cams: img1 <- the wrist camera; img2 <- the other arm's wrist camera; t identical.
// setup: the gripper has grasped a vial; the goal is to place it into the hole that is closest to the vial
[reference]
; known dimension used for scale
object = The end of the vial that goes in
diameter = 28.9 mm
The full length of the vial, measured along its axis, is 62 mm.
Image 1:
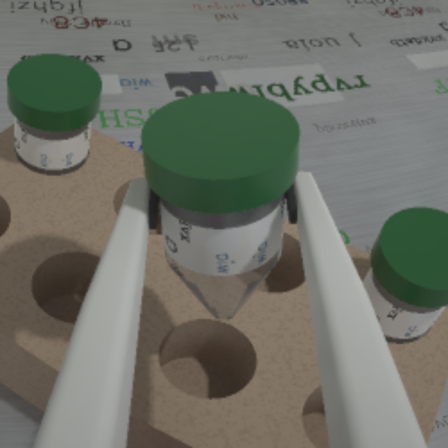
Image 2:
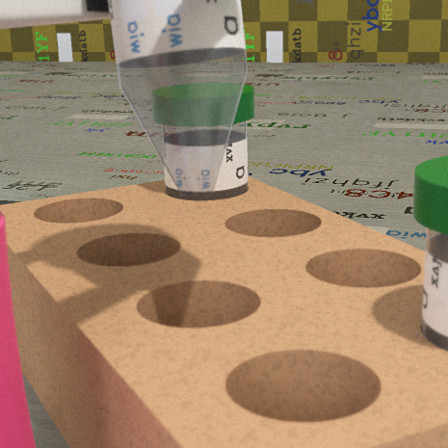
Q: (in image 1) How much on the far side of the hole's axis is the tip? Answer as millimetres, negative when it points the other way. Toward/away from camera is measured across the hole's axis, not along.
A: 1.4

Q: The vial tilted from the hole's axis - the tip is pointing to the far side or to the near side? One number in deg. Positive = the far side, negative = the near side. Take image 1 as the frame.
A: -4

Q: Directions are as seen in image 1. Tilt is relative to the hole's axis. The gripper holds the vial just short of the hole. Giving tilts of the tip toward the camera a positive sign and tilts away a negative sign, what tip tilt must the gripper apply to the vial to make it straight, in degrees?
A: -4°

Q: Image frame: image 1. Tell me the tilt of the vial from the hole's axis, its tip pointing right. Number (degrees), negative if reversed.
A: 12
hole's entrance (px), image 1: (208, 357)
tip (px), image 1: (224, 310)
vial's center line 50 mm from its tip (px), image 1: (221, 173)
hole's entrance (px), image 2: (198, 302)
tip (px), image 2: (197, 194)
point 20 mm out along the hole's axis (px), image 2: (194, 221)
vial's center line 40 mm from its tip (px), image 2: (176, 14)
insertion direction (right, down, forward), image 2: [0.04, 0.94, 0.33]
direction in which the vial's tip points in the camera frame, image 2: [0.12, 0.99, 0.12]
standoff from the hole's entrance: 26.1 mm
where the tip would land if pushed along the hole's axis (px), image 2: (202, 300)
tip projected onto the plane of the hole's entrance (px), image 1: (207, 353)

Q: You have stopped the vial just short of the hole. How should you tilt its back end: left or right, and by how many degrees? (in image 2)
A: Right, 4°

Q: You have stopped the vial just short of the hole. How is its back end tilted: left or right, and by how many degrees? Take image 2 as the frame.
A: Left, 4°
